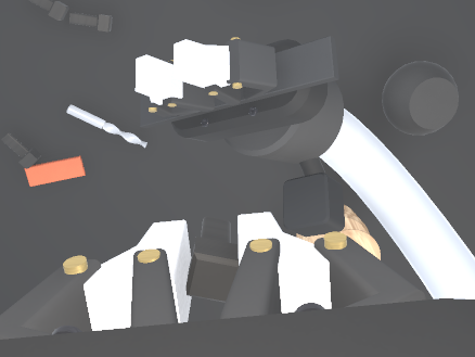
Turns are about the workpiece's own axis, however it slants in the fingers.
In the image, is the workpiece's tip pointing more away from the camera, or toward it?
away
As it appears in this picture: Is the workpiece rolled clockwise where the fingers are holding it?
yes
